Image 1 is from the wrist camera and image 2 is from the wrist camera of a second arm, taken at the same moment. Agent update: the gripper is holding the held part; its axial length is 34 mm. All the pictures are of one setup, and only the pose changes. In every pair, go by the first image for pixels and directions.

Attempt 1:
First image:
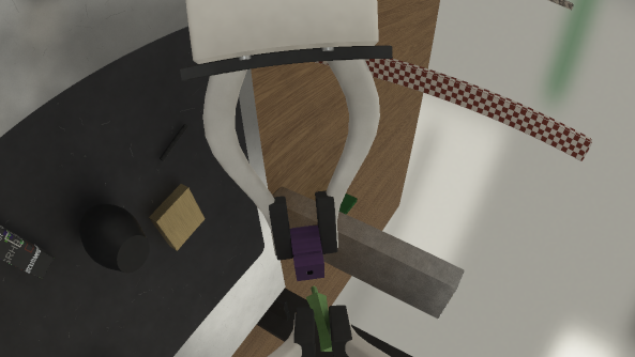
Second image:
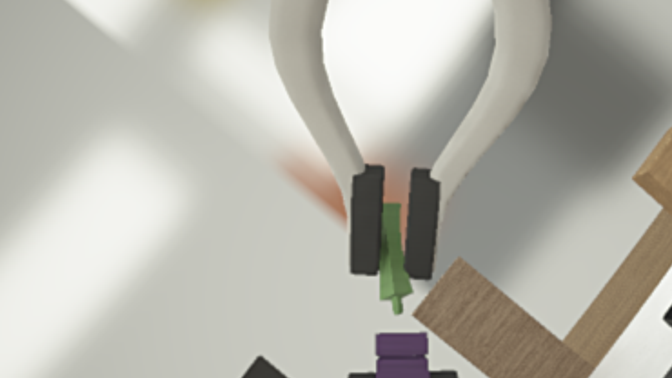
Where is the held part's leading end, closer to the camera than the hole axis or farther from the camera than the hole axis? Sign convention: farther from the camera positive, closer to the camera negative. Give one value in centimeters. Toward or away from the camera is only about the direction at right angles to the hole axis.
0.45

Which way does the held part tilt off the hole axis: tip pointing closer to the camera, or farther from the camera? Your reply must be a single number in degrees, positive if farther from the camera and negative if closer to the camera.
-3

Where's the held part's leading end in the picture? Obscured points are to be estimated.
(313, 287)

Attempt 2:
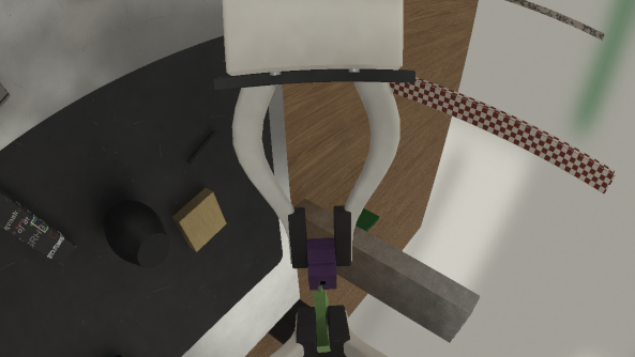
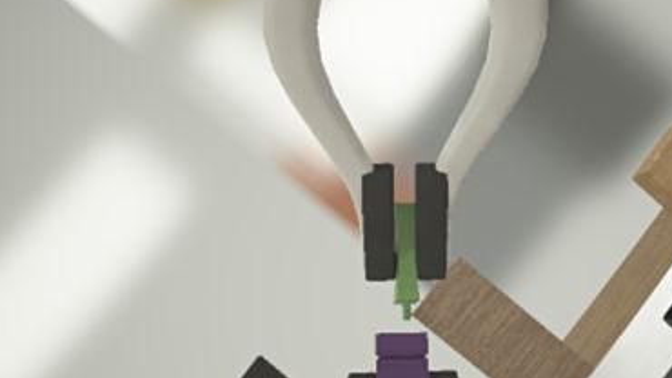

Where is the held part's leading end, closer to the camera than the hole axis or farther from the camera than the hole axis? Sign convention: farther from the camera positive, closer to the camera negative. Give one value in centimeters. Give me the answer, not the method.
-0.29

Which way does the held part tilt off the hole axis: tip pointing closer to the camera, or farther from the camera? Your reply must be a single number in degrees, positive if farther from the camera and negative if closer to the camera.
0

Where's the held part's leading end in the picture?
(320, 286)

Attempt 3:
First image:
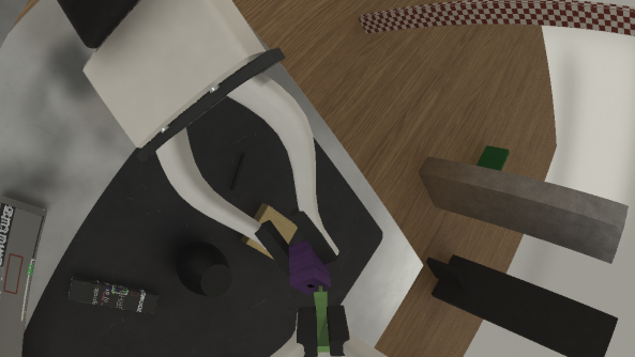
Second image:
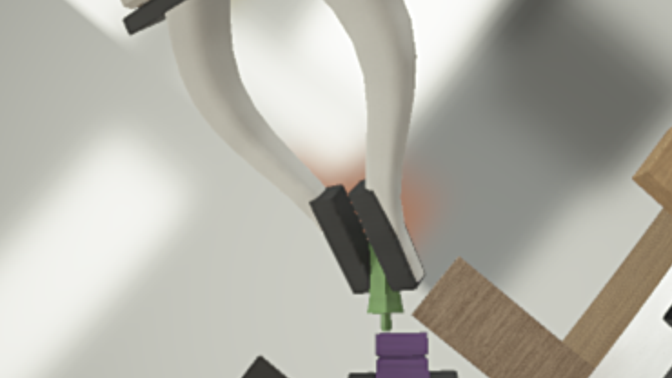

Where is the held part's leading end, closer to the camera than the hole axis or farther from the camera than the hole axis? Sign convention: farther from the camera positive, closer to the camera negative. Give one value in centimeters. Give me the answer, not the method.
-0.06

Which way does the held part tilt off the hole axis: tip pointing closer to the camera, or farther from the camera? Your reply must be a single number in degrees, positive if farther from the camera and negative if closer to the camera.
3

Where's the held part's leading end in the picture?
(320, 286)

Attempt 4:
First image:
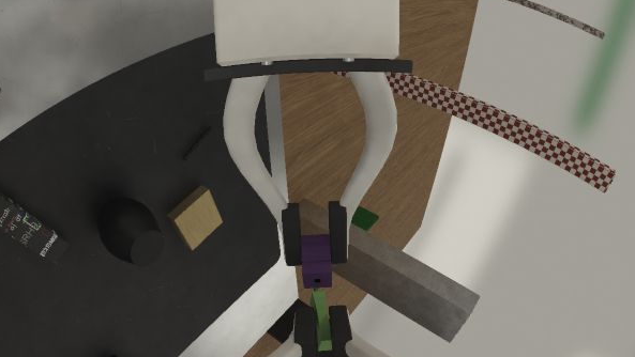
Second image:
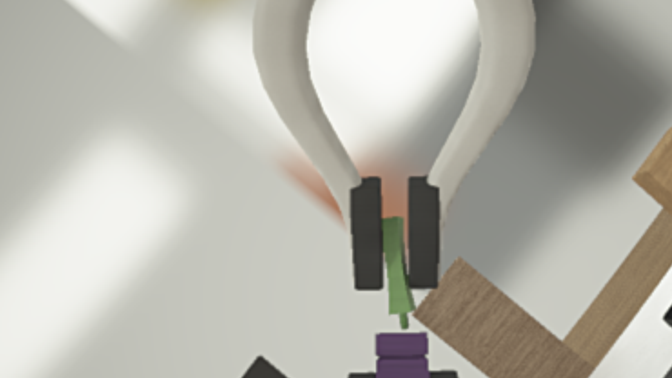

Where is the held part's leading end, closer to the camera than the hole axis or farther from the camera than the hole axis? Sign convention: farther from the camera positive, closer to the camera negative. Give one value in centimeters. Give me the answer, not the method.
0.58

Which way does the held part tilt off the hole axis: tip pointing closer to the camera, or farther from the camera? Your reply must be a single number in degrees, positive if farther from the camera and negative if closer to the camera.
10

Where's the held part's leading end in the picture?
(315, 289)

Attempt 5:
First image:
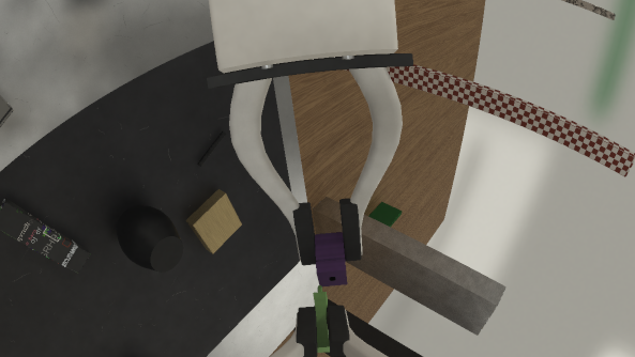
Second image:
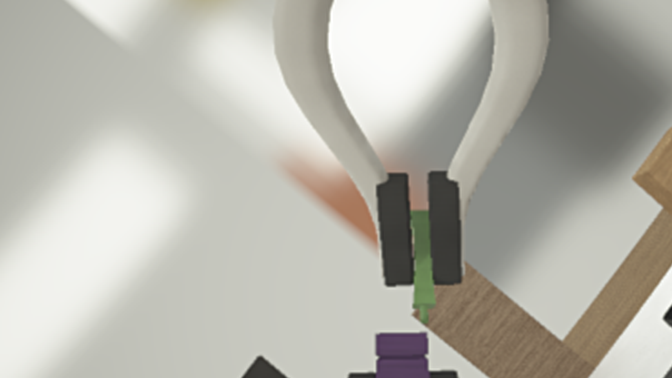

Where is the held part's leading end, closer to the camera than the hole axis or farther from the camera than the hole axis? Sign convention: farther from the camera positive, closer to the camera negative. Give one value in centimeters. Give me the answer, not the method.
0.22

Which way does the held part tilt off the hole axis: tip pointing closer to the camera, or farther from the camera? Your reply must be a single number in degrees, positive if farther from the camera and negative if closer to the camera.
-2

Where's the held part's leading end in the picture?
(319, 286)
